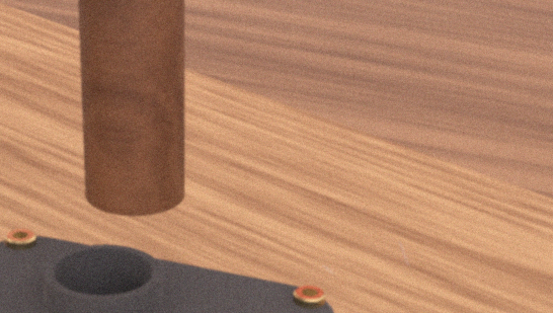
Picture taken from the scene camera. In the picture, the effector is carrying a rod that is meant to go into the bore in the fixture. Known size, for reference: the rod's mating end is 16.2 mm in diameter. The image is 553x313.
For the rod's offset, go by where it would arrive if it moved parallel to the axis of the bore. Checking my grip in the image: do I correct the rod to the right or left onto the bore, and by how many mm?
Left, 5.2 mm

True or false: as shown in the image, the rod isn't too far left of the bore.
True

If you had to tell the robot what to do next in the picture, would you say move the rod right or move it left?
I'd say move it left.
